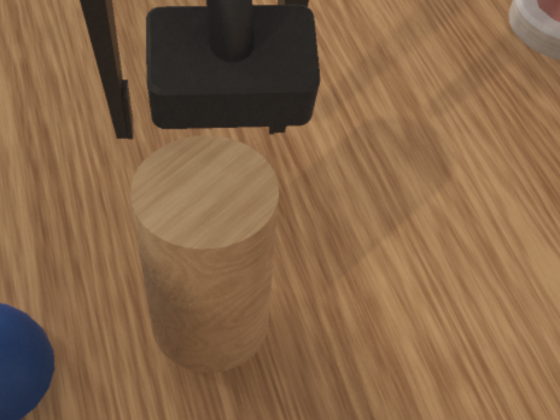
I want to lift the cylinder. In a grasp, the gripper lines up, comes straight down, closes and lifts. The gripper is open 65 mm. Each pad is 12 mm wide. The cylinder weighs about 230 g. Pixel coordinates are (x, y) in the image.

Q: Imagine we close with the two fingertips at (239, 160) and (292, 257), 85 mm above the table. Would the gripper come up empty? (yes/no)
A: yes
